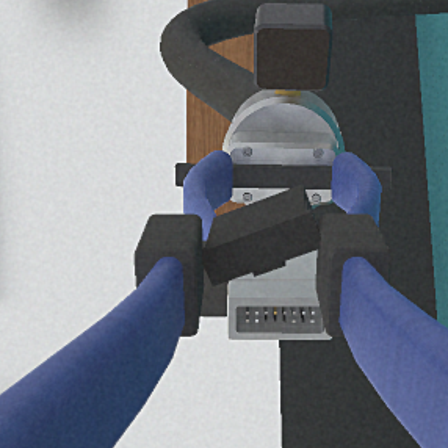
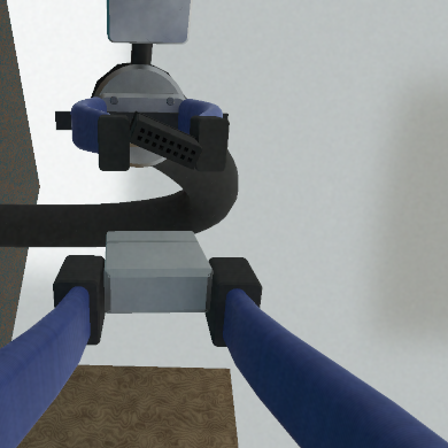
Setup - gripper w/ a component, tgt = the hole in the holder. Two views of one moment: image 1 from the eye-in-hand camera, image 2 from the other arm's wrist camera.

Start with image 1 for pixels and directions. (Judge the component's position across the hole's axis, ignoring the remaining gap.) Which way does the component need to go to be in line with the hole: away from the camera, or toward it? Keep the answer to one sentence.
It needs to go away from the camera.

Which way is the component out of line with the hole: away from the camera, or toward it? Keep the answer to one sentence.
It is out of line toward the camera.

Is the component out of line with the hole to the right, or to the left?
left

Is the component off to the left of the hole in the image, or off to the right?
It's off to the left.

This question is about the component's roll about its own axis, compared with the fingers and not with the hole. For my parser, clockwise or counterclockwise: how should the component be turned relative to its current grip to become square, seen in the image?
clockwise

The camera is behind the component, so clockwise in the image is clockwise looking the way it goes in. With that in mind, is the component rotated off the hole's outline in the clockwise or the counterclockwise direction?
It's rotated off in the counterclockwise direction.

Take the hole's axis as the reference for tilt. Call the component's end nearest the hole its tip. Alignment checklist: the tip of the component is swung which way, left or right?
right

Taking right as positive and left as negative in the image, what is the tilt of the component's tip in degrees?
2°

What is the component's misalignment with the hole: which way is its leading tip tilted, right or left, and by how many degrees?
Right, 2 degrees

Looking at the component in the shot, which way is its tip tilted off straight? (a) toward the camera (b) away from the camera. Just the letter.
b

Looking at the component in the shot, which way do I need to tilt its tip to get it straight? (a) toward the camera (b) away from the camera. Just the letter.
a
